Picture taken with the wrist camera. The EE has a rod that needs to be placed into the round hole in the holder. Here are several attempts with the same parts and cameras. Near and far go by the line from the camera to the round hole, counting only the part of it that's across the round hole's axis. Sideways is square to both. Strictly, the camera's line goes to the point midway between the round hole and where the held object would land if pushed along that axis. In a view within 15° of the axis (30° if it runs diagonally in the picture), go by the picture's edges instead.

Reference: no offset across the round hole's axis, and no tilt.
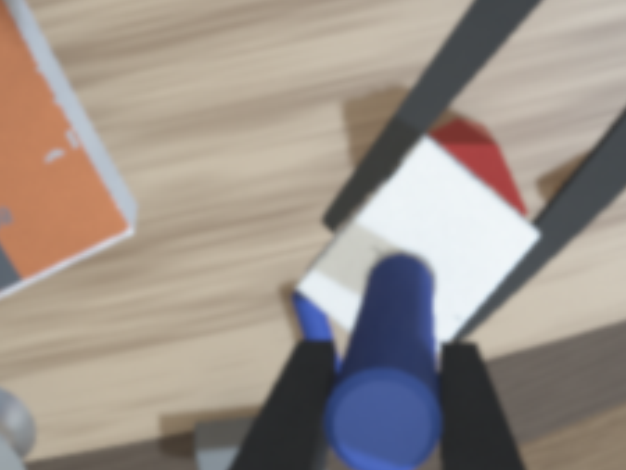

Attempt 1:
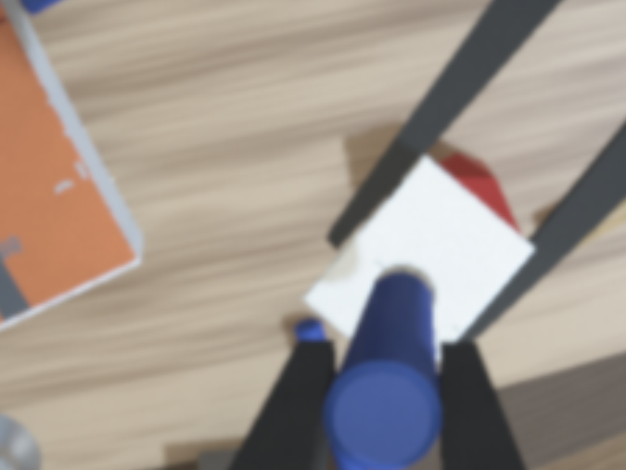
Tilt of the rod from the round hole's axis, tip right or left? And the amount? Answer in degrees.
0°
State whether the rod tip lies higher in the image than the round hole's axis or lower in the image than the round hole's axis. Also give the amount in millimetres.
0 mm

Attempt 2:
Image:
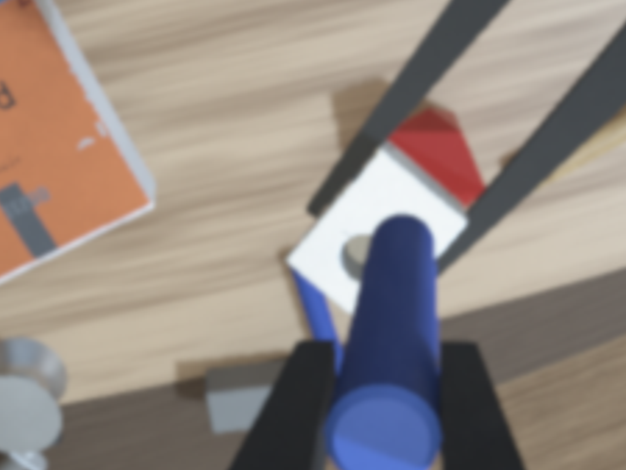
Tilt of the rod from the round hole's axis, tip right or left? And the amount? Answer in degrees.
0°
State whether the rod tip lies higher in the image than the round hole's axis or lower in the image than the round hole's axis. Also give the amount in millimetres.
higher, 12 mm

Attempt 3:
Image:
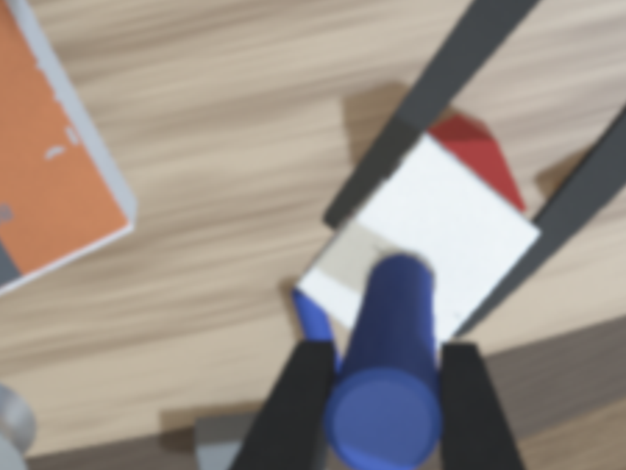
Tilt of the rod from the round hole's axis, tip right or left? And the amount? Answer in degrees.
0°
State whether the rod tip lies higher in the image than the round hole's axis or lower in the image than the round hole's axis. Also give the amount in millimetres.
0 mm

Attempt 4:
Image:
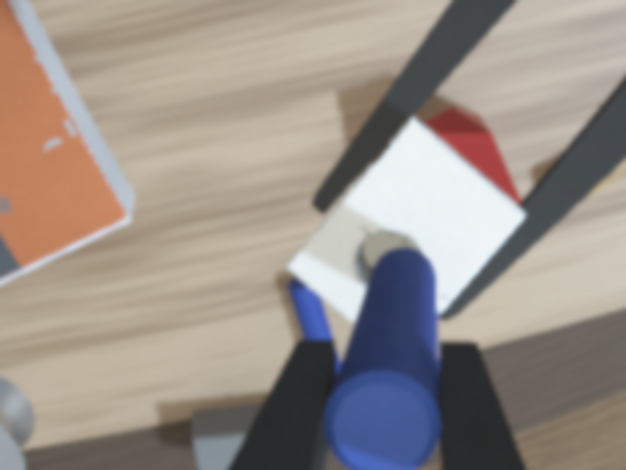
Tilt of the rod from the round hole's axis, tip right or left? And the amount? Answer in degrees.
0°
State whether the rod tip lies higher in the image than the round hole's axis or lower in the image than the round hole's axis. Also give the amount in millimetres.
lower, 2 mm

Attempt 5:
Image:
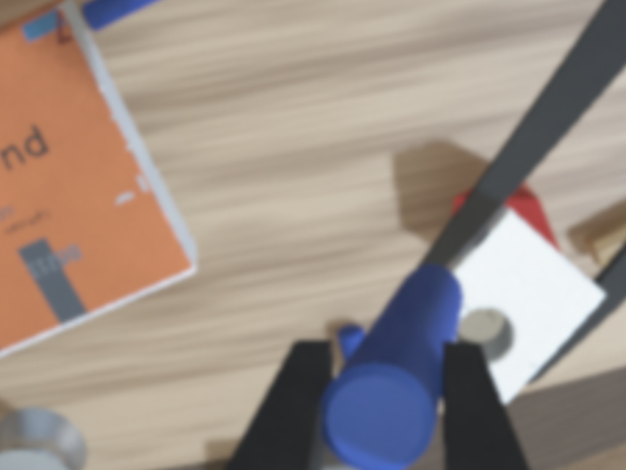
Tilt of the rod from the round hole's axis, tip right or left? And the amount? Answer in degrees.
right, 4°
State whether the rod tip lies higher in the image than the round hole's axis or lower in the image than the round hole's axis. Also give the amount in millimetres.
higher, 10 mm

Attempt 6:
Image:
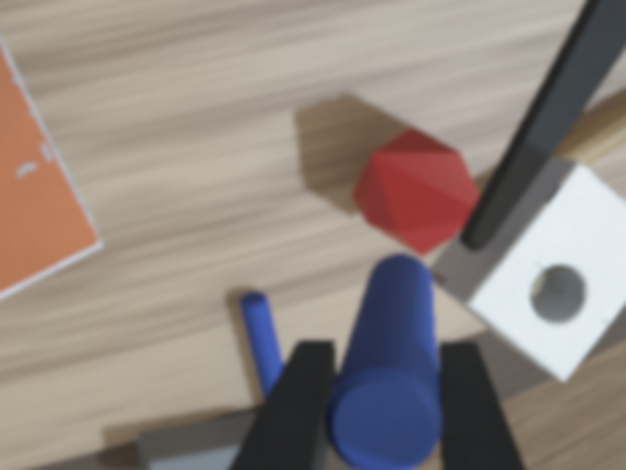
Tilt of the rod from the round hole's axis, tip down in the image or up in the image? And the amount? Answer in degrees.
up, 7°
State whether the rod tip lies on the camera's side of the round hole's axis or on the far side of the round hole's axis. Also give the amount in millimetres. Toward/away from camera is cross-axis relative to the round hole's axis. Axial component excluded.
camera's side, 25 mm

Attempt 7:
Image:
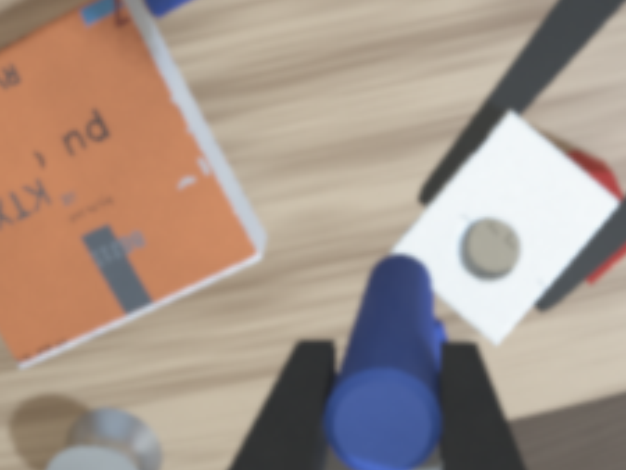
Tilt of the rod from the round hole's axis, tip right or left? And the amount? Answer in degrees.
left, 8°
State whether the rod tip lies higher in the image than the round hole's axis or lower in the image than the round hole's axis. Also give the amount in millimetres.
lower, 4 mm
